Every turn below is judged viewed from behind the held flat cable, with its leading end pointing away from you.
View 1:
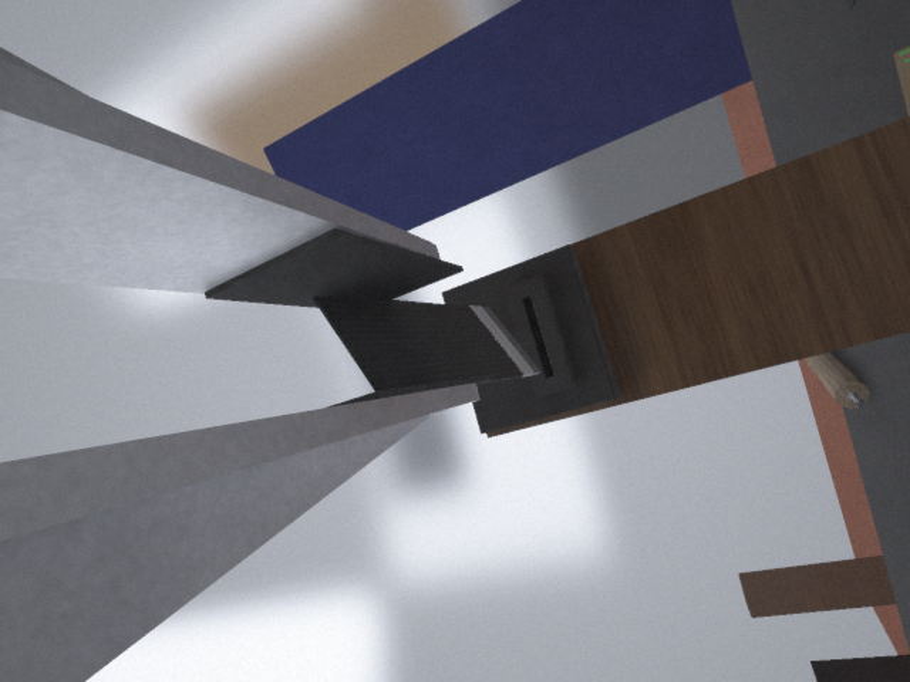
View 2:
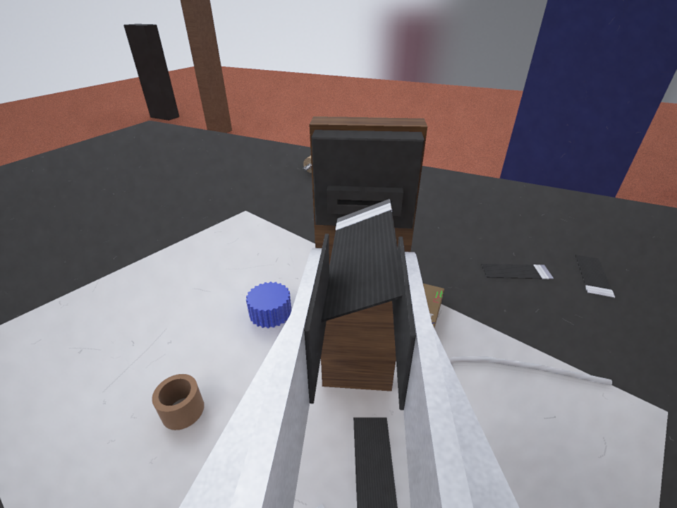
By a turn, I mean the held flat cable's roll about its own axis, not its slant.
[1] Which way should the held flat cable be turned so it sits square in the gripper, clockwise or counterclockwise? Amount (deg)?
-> clockwise, 24°
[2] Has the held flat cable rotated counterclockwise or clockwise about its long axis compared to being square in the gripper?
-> counterclockwise
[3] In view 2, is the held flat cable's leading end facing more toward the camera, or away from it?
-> away
